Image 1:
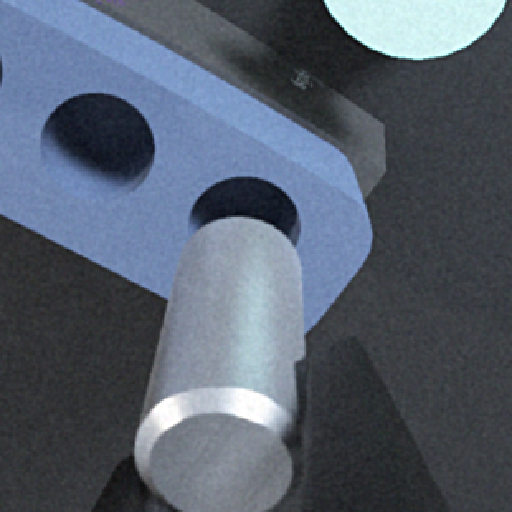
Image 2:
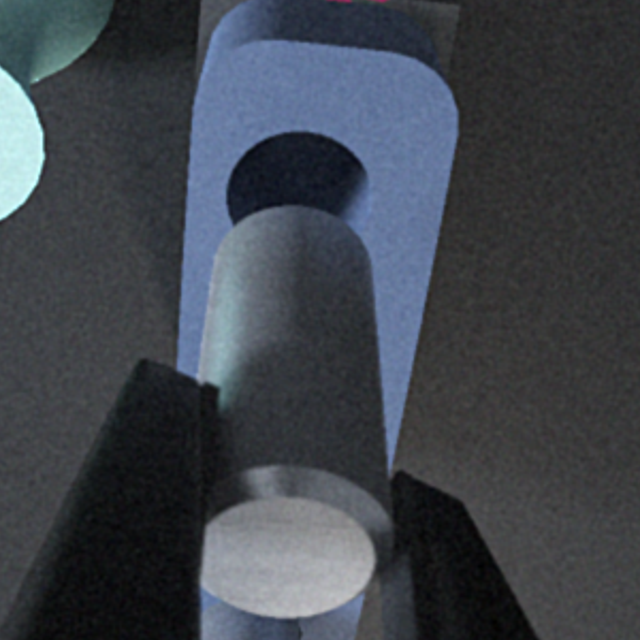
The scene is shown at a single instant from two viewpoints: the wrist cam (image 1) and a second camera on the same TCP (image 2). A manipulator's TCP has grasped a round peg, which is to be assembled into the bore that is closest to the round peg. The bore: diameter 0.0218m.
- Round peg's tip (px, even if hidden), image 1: (239, 269)
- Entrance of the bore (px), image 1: (244, 228)
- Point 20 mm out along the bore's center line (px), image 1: (244, 279)
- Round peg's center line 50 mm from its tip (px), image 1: (221, 456)
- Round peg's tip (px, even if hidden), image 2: (292, 267)
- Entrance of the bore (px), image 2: (299, 198)
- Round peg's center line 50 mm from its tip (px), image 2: (285, 542)
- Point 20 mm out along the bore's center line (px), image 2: (298, 263)
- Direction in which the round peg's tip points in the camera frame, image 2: [0.01, -0.62, 0.78]
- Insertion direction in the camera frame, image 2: [0.00, -0.58, 0.82]
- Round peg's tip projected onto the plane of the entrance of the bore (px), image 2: (293, 207)
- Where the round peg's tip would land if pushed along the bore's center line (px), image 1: (239, 222)
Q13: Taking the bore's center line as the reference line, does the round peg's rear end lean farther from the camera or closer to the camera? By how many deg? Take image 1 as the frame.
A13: Closer, 2°
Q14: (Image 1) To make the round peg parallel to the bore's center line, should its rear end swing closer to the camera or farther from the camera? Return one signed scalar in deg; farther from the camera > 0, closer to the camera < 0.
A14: 2
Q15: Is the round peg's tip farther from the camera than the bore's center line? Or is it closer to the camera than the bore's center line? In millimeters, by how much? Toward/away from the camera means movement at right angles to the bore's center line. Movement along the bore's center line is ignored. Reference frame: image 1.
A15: Closer, 1 mm
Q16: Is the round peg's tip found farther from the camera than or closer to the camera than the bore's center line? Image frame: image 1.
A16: Closer
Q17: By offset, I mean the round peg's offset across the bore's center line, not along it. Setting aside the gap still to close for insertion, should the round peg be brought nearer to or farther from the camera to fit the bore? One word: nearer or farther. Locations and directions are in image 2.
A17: nearer
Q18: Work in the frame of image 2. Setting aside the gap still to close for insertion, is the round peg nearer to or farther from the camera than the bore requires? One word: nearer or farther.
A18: farther
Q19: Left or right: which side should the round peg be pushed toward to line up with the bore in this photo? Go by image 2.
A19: right
